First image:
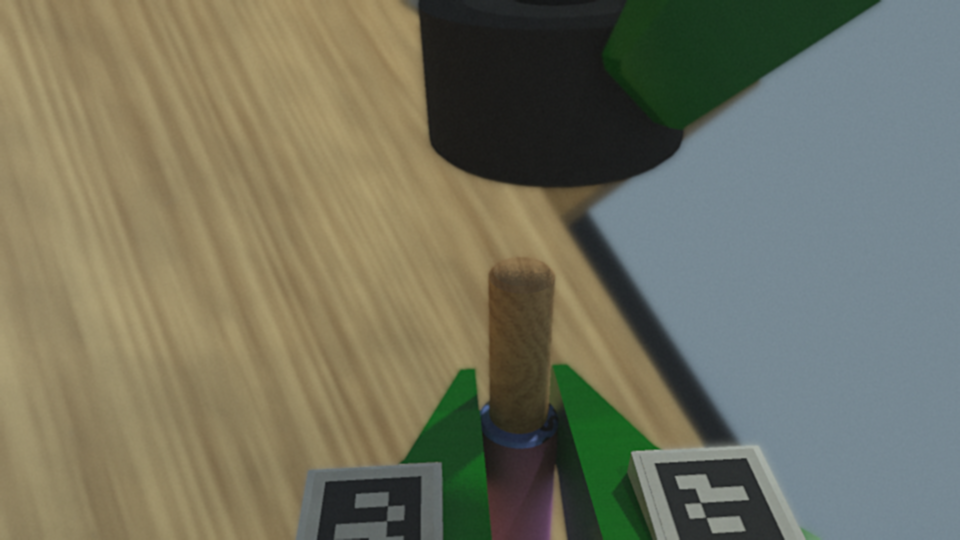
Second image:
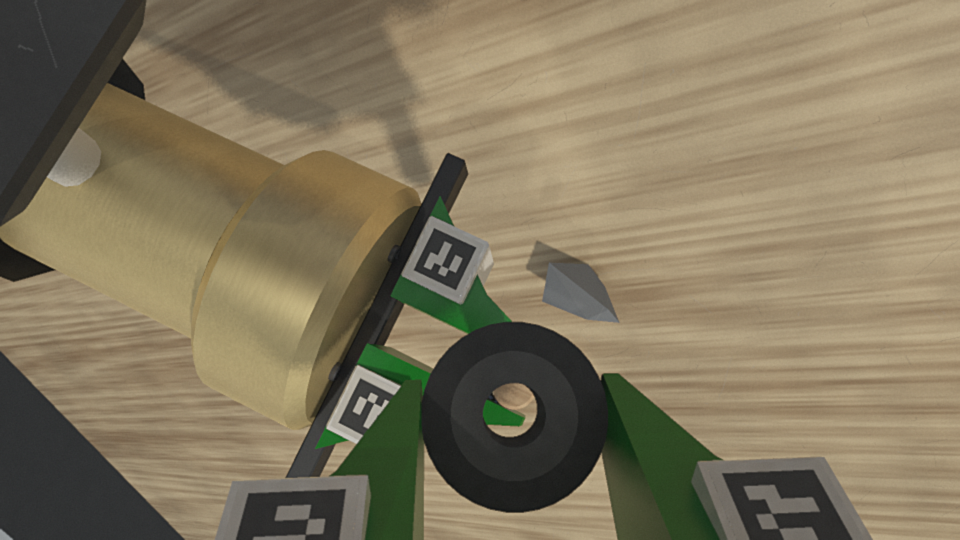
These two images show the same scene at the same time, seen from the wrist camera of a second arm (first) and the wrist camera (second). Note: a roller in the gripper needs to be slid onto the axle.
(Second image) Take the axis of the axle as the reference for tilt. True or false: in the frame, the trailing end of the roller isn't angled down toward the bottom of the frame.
True
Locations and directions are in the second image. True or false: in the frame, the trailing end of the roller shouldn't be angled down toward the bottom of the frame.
False
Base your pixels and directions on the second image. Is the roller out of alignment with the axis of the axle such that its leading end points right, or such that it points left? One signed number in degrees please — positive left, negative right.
-1
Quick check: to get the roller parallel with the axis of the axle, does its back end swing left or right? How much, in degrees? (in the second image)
right, 1 deg
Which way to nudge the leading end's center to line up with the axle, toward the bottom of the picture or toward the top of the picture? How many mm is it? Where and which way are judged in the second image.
up, 2 mm
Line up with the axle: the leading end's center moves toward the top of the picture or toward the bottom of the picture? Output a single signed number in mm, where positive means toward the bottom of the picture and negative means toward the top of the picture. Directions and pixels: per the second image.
-2
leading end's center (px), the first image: (553,136)
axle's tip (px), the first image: (521,270)
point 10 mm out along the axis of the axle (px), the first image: (523,207)
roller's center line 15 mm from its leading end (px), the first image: (556,9)
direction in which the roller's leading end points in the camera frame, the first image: [0.04, 0.84, 0.55]
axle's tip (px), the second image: (514,387)
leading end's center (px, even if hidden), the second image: (509,408)
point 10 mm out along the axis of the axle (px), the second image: (518,391)
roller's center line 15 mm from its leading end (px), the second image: (513,414)
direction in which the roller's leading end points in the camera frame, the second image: [-0.01, 0.14, 0.99]
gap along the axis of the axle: 20 mm
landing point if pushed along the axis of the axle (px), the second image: (502,398)
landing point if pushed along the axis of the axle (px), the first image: (546,274)
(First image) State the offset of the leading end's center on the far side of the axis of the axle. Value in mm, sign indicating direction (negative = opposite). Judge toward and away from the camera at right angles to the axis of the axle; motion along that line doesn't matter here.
-1
